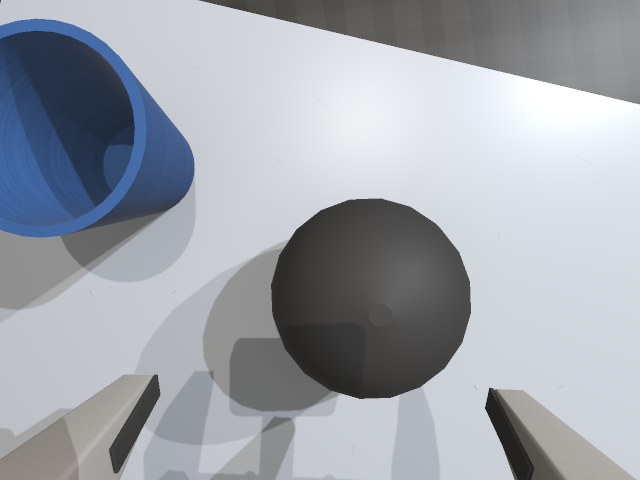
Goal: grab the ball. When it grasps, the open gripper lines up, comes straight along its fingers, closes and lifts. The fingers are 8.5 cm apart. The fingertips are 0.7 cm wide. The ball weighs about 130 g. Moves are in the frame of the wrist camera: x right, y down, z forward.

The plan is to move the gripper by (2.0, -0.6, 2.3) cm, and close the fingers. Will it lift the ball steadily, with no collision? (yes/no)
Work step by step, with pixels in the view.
Open fingertips: (252, 340) and (523, 351)
Their height above the table: 6.6 cm
Way in: clear.
The fingers overlap it by 0.6 cm from their tips.
They meet a corner or a slope.
That's too steep for friction to hold.
Answer: no
